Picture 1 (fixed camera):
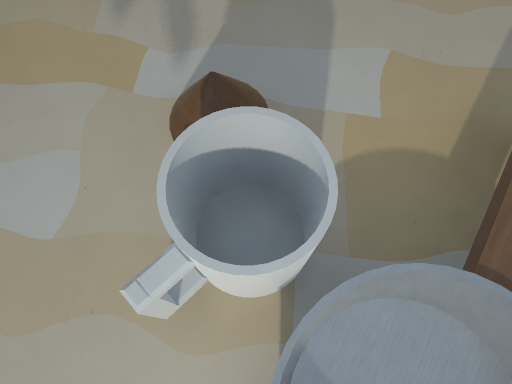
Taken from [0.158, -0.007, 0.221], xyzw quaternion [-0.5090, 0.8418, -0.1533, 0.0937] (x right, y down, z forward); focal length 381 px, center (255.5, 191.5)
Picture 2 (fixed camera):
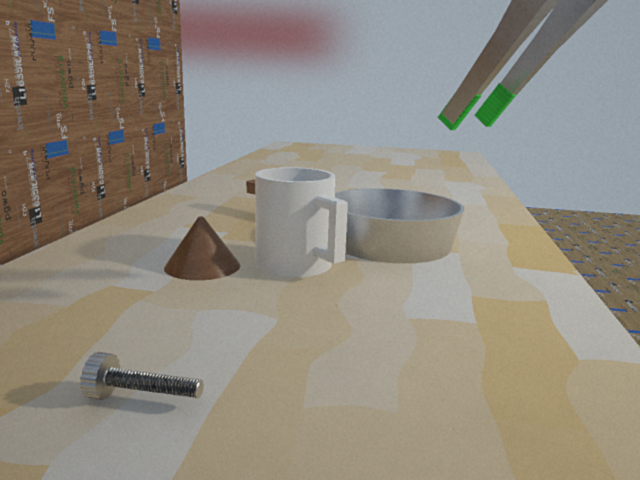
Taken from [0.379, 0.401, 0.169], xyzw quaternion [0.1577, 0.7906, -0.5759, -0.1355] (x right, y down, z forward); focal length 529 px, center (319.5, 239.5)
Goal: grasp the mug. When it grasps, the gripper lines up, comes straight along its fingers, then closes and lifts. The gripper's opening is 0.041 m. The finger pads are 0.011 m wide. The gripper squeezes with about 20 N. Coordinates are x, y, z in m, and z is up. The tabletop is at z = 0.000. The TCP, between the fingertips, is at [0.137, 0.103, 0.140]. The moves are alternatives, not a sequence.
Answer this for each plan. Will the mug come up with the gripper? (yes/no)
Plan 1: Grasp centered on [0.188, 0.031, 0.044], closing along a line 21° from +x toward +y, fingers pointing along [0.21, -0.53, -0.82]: yes
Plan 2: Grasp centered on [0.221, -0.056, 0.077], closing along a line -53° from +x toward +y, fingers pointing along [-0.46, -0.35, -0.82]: yes
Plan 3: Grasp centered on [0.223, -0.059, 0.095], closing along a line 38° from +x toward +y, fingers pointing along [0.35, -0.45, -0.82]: no
